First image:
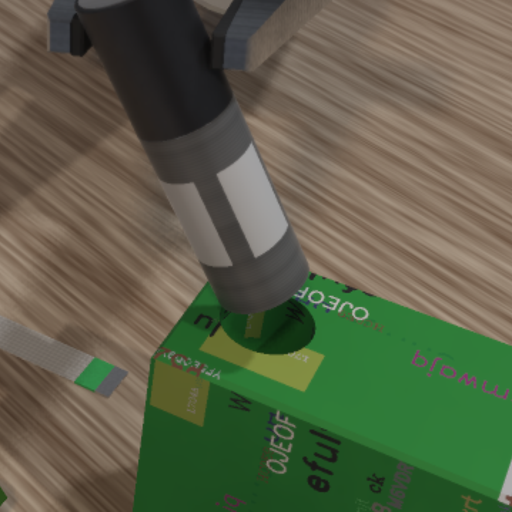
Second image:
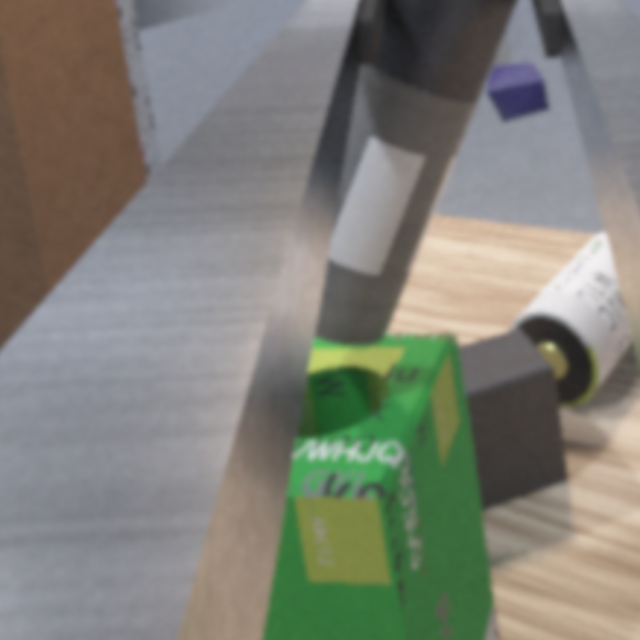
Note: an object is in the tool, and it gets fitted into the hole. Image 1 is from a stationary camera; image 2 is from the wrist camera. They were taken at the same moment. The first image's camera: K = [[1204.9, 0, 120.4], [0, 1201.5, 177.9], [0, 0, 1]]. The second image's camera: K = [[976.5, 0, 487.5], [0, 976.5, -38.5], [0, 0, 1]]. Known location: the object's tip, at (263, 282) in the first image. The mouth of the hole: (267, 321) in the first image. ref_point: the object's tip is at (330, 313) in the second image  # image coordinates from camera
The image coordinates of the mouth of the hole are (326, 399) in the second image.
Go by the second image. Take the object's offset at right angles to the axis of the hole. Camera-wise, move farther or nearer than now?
Nearer
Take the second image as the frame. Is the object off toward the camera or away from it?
away
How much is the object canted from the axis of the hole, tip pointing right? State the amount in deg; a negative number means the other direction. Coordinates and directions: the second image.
-28
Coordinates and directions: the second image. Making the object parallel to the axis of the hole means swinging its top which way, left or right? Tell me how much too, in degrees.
28 degrees left
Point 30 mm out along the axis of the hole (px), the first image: (291, 197)
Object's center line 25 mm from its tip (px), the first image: (214, 176)
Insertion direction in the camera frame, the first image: [-0.07, 0.81, 0.58]
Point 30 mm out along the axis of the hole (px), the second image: (295, 209)
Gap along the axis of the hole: 11.9 mm
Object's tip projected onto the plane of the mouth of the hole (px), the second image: (342, 386)
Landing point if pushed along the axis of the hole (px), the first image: (254, 329)
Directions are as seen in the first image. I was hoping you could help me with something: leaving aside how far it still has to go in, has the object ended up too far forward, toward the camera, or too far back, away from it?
forward
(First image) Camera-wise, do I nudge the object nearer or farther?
farther
